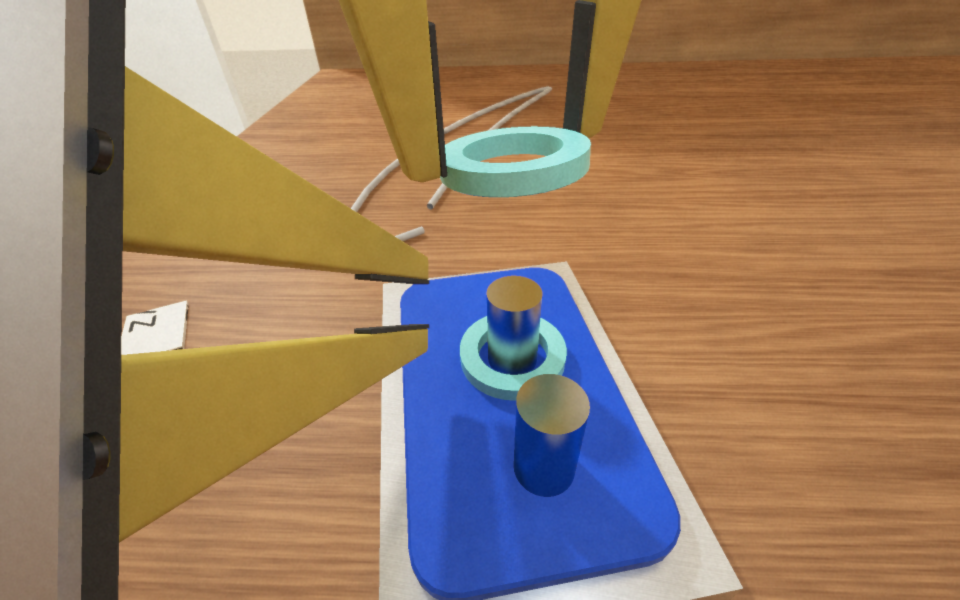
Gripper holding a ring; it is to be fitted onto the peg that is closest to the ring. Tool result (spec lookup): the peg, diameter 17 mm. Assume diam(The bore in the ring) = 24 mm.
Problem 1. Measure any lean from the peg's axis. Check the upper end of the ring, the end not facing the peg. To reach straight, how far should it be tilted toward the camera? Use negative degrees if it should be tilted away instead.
6°

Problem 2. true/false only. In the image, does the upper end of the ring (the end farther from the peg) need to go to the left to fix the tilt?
false

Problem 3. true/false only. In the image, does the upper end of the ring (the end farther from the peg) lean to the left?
true

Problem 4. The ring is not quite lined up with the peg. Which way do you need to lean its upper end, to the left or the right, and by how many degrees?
To the right, 4°

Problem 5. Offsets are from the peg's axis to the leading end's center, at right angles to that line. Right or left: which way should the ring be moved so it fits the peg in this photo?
right

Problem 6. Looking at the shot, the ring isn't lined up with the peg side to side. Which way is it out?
Left
